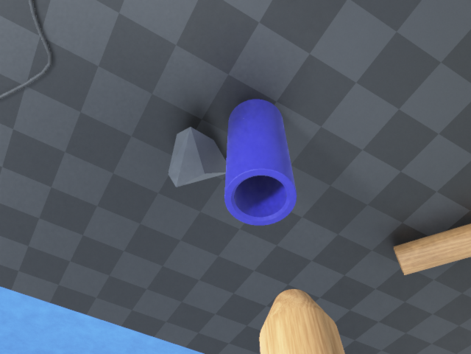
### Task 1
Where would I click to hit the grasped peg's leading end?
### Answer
x=292, y=303

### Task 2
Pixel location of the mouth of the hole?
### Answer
x=260, y=198

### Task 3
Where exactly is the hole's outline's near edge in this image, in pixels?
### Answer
x=258, y=177

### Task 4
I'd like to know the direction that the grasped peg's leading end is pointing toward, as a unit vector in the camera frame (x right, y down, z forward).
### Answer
[0.00, -0.45, 0.89]

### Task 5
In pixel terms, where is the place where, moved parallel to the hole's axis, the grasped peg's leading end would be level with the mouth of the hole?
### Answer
x=276, y=173

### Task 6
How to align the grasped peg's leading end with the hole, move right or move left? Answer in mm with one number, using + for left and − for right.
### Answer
10

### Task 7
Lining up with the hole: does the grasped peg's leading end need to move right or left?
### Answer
left

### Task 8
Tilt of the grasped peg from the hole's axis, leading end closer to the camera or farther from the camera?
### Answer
farther

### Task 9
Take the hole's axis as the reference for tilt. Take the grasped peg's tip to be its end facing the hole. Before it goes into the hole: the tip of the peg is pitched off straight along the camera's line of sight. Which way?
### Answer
Away from the lens

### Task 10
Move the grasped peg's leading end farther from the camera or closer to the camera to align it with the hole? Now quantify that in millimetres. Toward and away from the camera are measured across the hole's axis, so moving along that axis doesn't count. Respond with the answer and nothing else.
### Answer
17 mm farther

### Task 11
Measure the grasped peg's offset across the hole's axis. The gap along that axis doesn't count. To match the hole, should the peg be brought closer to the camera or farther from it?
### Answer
Farther

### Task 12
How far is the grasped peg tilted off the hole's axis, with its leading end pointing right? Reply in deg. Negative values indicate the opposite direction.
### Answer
-2
